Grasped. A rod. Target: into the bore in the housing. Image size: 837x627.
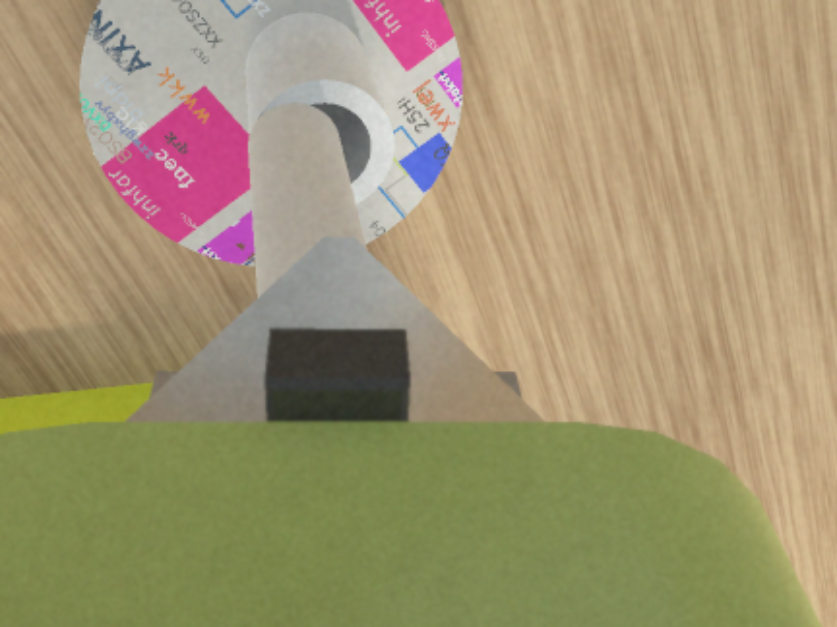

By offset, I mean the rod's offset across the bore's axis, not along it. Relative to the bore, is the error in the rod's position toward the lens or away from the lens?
Toward the lens

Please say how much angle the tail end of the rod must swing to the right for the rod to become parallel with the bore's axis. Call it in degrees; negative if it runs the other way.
0

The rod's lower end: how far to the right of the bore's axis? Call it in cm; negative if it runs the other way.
-0.6

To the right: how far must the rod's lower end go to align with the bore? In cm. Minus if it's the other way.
0.6
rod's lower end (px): [294, 146]
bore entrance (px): [323, 148]
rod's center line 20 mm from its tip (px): [301, 190]
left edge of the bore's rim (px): [275, 157]
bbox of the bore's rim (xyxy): [274, 103, 371, 192]
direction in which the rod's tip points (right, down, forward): [-0.15, -0.55, 0.82]

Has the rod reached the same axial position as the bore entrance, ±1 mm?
yes
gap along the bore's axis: 0.0 cm
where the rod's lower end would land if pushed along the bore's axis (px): [294, 145]
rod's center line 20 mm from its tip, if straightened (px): [301, 190]
